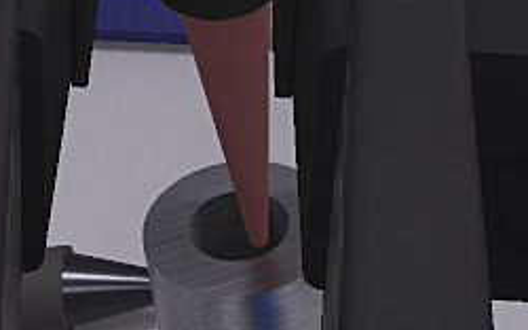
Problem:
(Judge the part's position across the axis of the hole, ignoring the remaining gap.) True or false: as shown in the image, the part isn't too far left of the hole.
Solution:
True
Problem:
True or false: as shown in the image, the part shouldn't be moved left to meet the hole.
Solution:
False
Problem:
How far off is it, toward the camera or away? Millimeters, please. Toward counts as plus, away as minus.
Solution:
+3 mm
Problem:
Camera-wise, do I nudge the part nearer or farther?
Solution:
farther
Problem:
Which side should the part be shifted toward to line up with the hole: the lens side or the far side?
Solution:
the far side
